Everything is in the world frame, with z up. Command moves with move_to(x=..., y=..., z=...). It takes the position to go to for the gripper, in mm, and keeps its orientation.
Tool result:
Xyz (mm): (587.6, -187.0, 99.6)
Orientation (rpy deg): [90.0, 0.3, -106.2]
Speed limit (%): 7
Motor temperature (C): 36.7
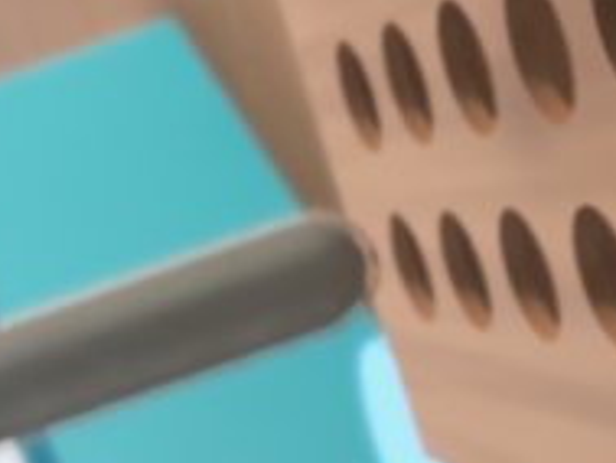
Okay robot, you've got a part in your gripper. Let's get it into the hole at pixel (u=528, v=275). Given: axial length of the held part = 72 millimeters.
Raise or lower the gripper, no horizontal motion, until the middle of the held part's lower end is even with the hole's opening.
move_to(x=587.6, y=-187.0, z=89.6)

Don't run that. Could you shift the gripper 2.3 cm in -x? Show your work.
Now at (587.6, -187.0, 99.6)
Move by (-23.0, 0.0, 0.0)
x: 587.6 - 23.0 = 564.6
y: -187.0 + 0.0 = -187.0
z: 99.6 + 0.0 = 99.6
=> move_to(x=564.6, y=-187.0, z=99.6)
